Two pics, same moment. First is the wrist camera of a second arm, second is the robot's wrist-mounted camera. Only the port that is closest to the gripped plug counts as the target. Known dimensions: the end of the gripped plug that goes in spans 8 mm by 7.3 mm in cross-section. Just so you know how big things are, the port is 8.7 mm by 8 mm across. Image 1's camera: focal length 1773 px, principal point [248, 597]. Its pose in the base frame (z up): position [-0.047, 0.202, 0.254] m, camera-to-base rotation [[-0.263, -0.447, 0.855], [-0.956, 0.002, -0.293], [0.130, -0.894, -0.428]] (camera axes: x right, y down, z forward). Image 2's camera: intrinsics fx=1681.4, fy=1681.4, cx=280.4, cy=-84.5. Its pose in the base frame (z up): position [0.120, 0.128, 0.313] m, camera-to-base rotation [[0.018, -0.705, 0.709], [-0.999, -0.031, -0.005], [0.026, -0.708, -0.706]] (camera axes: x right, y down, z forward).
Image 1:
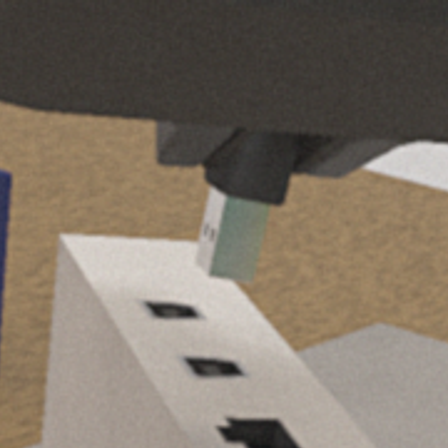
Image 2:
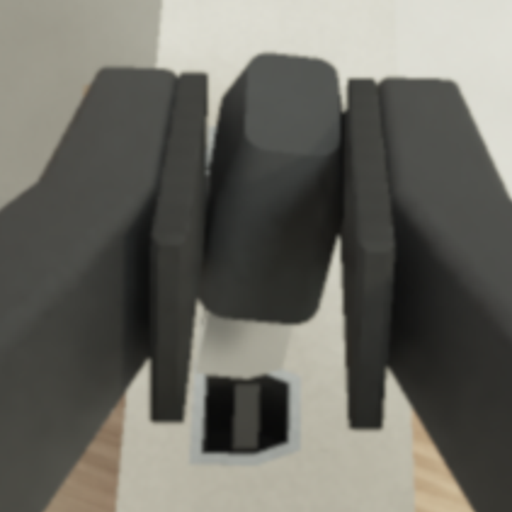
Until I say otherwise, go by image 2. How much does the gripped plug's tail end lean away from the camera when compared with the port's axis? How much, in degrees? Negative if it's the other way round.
3.3

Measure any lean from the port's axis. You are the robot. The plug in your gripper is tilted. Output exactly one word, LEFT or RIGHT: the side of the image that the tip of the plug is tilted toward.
LEFT

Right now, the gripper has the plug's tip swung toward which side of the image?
Left

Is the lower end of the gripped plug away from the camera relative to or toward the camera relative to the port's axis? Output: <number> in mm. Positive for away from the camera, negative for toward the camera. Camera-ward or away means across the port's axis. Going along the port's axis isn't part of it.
-1.3

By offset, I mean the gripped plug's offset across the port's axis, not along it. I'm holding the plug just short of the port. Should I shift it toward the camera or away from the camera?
I should shift it away from the camera.

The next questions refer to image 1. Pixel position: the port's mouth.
[214, 367]

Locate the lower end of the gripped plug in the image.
[224, 274]

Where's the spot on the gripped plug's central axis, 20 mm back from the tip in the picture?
[255, 137]

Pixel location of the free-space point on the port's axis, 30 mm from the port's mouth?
[239, 169]

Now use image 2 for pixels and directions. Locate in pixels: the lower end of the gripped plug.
[240, 338]

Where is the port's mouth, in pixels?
[246, 411]

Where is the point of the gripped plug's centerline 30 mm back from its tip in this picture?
[292, 106]

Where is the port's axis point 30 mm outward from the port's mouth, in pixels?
[250, 224]

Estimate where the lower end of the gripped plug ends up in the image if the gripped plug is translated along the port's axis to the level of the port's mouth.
[238, 423]

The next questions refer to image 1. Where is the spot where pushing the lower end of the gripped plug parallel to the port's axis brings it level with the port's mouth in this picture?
[212, 370]

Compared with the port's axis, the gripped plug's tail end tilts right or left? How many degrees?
right, 5.5°
